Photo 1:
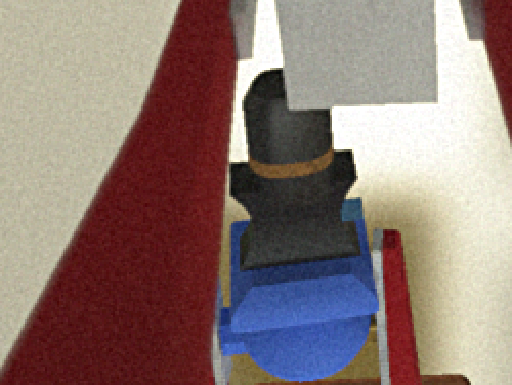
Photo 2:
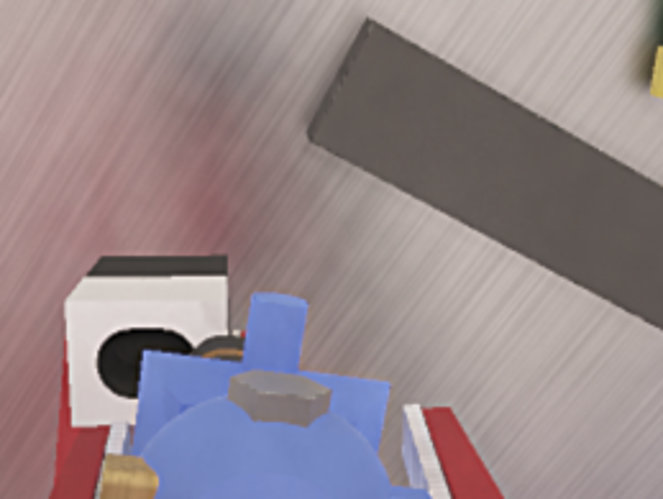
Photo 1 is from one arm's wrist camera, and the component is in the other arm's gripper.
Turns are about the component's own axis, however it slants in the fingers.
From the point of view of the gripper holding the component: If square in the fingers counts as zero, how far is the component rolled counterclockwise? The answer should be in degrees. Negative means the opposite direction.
-11

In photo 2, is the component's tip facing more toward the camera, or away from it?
Away

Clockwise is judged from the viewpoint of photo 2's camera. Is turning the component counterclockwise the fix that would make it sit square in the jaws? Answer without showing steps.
Yes

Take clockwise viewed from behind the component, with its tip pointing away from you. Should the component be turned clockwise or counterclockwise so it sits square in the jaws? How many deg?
Counterclockwise, 11°

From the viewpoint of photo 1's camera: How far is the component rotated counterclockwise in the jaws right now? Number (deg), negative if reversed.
11

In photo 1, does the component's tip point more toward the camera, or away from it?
Toward
